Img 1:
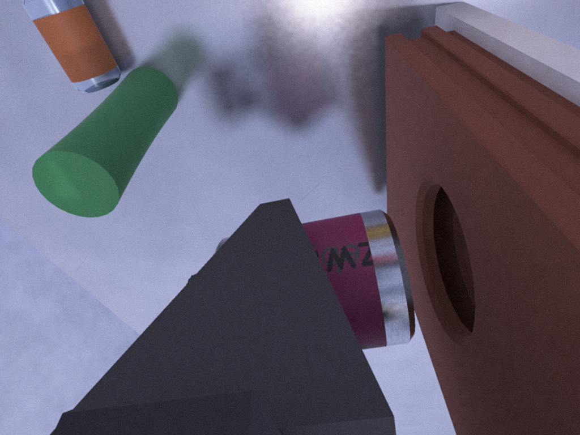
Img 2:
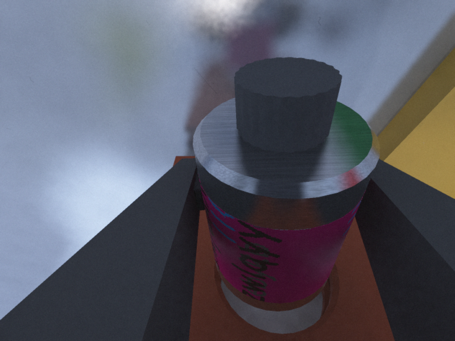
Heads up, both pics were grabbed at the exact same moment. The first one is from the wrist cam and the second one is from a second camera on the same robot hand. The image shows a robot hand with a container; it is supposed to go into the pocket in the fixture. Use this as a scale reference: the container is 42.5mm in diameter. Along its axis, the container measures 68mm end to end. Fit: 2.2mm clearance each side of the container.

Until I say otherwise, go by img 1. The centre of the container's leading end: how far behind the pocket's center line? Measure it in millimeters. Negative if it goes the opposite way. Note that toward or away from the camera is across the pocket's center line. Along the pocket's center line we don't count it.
2
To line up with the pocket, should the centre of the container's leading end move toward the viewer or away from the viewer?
Toward
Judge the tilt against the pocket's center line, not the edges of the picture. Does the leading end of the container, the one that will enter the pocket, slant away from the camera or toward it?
toward
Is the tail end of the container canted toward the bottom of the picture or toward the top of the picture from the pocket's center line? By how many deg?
Down, 1.6 degrees
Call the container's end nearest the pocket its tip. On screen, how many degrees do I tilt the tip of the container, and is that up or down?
1.6°, down
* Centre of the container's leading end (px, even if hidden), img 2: (270, 252)
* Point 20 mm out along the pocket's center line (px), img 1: (374, 267)
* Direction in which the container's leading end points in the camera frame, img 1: [0.97, -0.18, -0.14]
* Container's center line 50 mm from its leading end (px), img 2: (279, 147)
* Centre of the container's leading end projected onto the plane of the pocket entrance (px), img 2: (267, 268)
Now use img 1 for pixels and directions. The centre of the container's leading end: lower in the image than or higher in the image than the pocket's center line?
Lower
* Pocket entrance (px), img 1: (438, 259)
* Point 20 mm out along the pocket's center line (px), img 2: (280, 240)
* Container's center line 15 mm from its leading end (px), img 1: (351, 280)
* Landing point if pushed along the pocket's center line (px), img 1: (438, 267)
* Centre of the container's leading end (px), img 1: (398, 272)
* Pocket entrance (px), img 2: (275, 267)
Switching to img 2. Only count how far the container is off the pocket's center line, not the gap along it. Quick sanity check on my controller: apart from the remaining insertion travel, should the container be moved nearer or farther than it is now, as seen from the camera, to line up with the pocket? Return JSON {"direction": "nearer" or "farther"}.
{"direction": "farther"}
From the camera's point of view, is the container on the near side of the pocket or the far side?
The near side.
